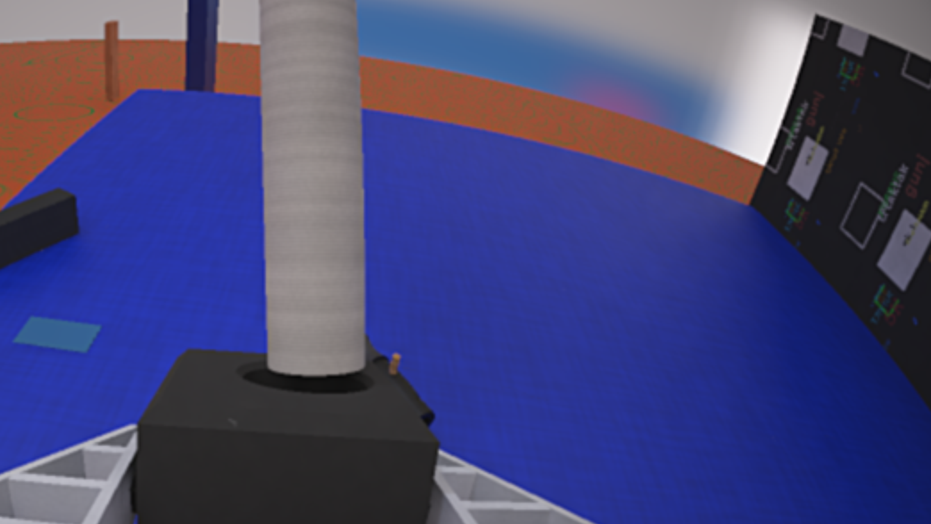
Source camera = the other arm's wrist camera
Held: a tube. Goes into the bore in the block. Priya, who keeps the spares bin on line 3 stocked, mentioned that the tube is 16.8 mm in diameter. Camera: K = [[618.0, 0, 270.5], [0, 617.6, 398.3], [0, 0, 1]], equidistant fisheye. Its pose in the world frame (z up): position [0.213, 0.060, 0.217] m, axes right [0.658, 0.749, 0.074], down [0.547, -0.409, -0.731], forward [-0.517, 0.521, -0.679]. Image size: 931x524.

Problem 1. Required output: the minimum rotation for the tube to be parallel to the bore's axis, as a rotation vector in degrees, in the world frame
[-3, 5, -3]
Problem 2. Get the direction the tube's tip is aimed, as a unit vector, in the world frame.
[0.42, -0.25, -0.87]
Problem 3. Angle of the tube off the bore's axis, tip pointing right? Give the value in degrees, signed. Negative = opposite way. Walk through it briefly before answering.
Tip at (316, 365)
50 mm back along its center line: (310, 78)
If it were straight, that would be at (340, 77)
The difference has a component of 29.6 px left
At about 5.92 px/mm, that's 29.6 / 5.92 = 5.0 mm
Its rear end leans asin(5.0 / 50) = 6° that way, so its tip points right
Answer: 6
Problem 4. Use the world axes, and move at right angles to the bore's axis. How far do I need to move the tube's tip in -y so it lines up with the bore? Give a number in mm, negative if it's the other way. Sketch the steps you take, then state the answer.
Move right ≈ -1.7 mm, along [0.74, 0.67, 0.05]
Move away from the camera ≈ -3.8 mm, along [-0.58, 0.67, -0.46]
y: -1.7 × 0.67 + -3.8 × 0.67 = -3.7 mm
Answer: 3.7
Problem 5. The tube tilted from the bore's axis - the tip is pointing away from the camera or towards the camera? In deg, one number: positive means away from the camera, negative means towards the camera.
-1
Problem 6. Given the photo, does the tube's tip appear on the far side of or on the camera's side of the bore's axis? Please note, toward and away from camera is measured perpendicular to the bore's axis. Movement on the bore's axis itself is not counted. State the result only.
Far side
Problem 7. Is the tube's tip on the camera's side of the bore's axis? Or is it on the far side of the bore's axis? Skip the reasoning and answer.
Far side
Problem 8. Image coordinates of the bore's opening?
(305, 375)
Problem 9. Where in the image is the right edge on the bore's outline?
(368, 381)
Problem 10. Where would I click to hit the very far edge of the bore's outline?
(307, 362)
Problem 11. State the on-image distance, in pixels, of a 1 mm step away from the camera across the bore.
1.3
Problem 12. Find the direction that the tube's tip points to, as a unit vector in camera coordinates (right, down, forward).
[0.02, 0.97, 0.24]
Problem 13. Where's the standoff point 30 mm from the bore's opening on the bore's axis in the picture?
(320, 195)
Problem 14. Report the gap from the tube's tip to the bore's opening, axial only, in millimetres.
1.1
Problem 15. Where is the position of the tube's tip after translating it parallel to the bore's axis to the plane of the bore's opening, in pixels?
(315, 371)
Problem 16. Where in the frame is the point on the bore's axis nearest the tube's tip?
(306, 369)
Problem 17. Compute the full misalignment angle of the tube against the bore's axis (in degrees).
6
